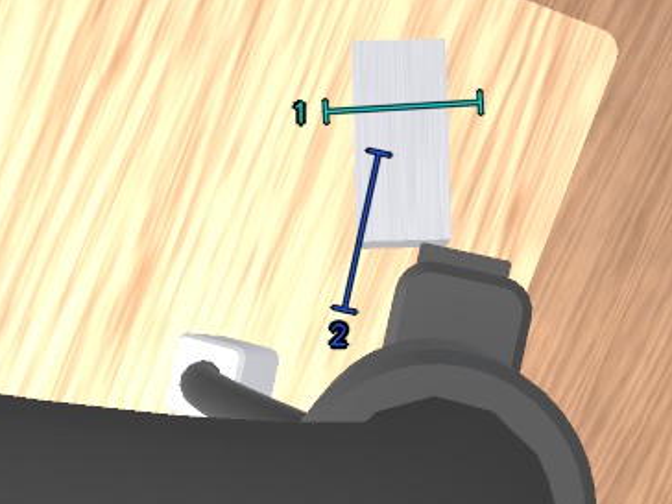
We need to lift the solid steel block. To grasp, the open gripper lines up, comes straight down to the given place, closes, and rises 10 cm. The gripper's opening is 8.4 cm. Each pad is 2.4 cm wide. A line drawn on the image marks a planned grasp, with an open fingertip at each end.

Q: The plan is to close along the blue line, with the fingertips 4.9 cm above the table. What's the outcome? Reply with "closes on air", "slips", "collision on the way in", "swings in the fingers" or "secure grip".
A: collision on the way in
